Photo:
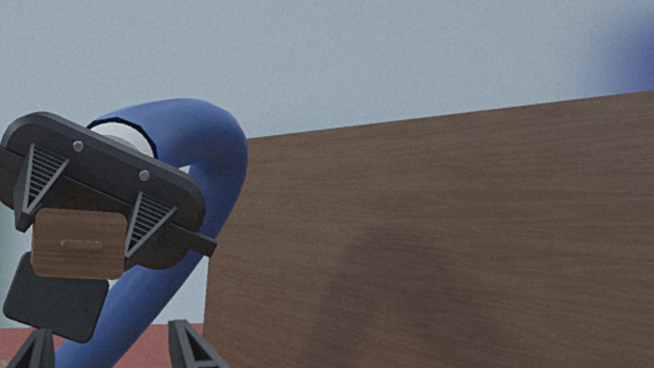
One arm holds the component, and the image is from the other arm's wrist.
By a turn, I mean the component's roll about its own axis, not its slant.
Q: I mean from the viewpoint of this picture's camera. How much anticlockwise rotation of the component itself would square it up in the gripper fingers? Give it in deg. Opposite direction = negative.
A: -20
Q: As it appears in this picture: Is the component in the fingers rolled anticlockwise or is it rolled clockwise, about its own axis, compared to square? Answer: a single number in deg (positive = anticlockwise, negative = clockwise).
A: 20
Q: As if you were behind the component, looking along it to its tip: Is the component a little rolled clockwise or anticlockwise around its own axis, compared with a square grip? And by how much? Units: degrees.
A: 20 deg clockwise
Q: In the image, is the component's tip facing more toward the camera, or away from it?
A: toward
